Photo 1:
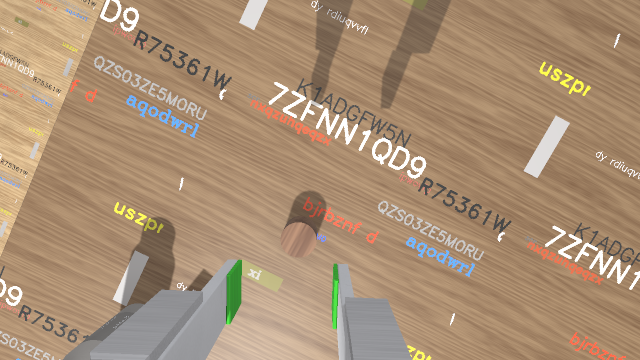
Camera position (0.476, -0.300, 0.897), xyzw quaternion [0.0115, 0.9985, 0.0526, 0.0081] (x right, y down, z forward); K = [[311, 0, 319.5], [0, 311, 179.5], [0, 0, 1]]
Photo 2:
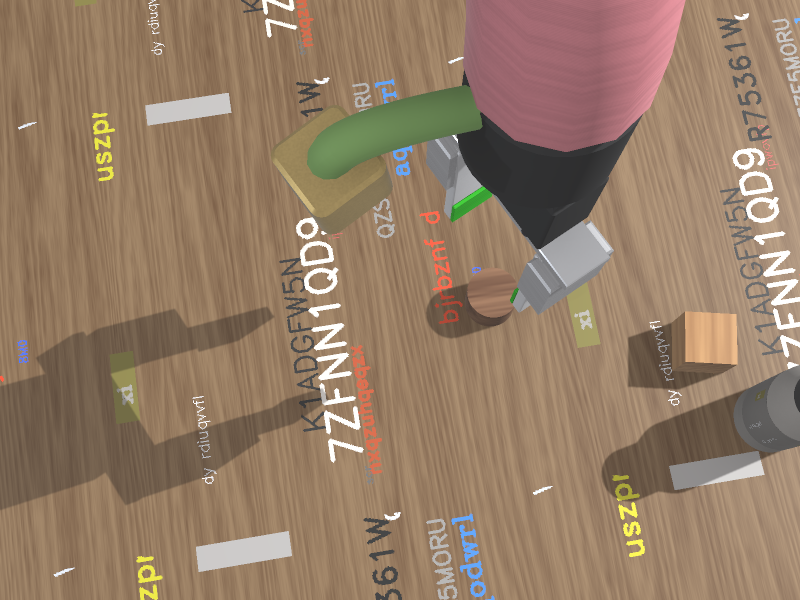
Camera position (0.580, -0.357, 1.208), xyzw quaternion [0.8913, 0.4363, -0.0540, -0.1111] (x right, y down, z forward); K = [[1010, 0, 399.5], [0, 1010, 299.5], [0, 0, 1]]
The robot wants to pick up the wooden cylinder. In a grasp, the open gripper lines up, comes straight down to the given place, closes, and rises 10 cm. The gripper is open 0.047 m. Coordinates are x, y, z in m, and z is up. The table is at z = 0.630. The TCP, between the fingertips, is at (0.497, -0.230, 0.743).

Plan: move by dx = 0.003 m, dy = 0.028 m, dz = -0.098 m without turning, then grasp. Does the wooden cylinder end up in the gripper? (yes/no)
no

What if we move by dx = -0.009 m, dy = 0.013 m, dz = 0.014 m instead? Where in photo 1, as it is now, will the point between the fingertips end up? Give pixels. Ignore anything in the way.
(302, 322)

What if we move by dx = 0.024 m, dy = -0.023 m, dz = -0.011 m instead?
(244, 235)

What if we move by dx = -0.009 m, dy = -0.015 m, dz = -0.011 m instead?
(305, 247)

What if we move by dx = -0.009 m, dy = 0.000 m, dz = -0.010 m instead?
(305, 274)

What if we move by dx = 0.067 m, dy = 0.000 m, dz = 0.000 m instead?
(159, 285)

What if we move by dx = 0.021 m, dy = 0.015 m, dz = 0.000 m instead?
(247, 311)

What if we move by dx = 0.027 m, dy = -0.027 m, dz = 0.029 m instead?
(211, 252)
